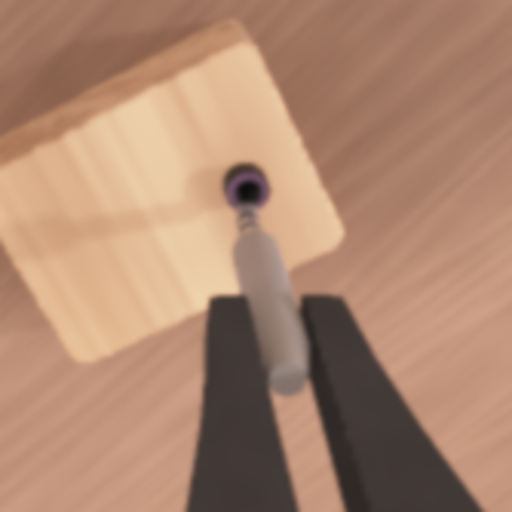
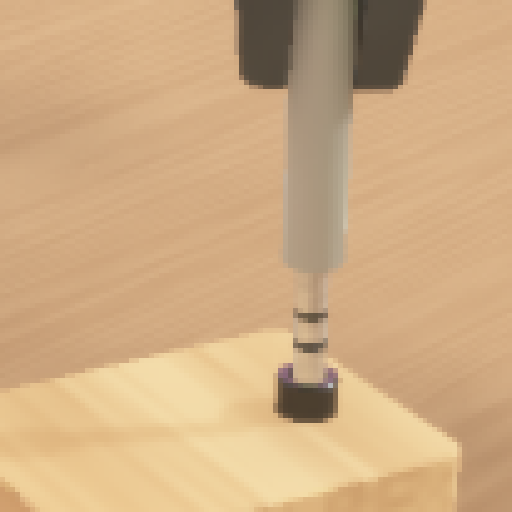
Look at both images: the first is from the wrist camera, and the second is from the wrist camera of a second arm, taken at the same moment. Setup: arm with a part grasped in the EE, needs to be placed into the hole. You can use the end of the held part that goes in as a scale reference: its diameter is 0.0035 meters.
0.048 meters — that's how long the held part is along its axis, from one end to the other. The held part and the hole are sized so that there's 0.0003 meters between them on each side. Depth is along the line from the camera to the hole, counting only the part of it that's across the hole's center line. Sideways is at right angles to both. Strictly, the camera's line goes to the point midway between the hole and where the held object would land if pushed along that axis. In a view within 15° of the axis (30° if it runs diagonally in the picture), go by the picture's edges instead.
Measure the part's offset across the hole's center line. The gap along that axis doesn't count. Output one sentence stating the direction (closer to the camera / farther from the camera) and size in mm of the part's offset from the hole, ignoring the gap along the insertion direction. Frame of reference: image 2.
The part is 3 mm closer to the camera.

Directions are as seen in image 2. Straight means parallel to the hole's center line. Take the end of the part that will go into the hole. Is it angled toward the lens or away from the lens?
Away from the lens
